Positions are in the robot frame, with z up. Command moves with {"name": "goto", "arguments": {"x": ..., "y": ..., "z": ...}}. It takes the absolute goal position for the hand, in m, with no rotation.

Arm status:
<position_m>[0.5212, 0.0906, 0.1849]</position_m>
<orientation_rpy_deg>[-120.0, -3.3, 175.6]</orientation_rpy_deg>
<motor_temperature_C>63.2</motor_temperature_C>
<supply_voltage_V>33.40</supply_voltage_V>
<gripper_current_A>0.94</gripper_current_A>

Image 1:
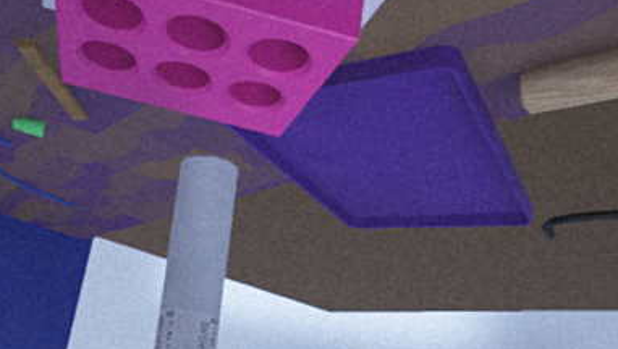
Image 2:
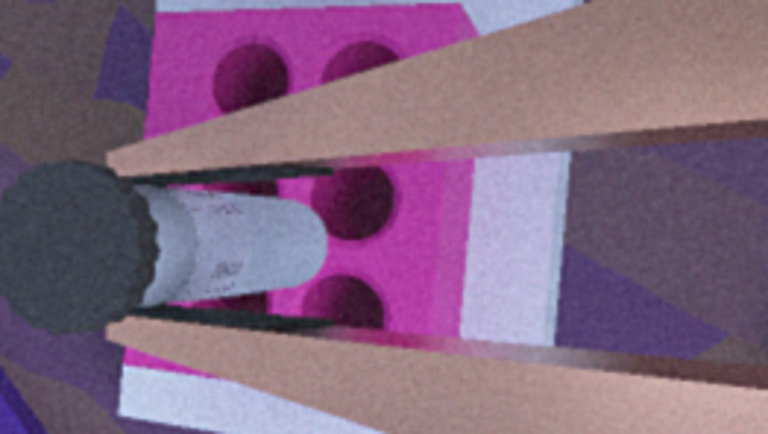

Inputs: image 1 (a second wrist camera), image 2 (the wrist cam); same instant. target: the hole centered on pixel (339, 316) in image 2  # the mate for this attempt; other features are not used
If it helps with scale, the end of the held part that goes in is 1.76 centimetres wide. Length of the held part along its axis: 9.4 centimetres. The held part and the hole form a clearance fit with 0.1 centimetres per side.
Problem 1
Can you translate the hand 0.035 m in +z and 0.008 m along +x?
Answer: {"name": "goto", "arguments": {"x": 0.5292, "y": 0.0906, "z": 0.2199}}
